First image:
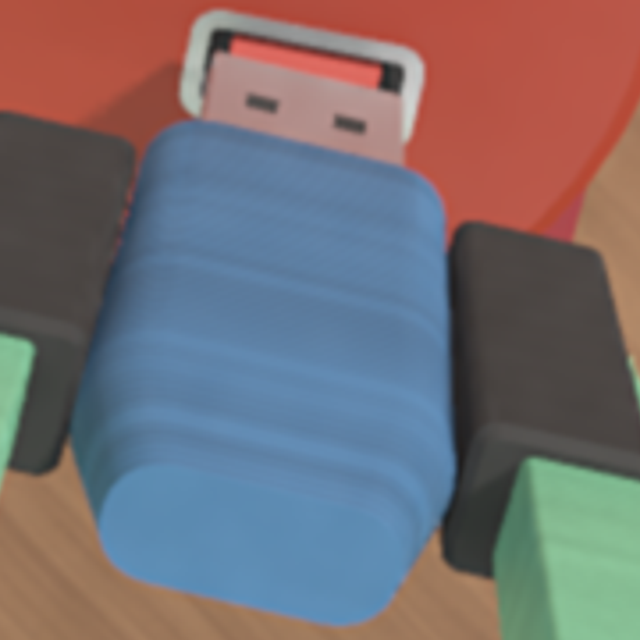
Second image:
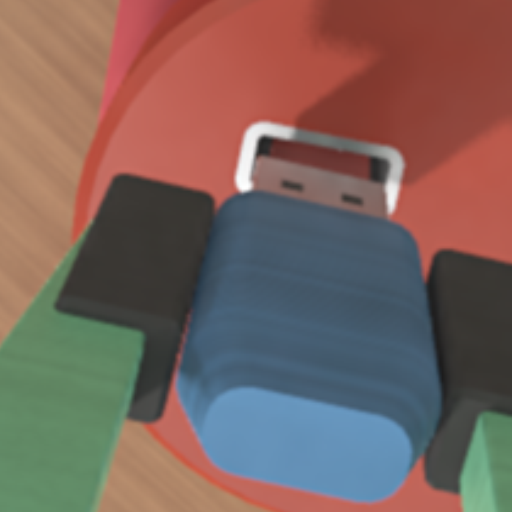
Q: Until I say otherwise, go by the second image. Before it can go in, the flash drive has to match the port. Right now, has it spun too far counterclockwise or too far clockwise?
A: clockwise

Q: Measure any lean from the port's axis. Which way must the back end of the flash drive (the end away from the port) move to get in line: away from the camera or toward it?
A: Away from the camera

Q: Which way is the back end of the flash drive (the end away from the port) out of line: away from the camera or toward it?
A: Toward it

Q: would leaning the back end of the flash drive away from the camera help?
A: yes
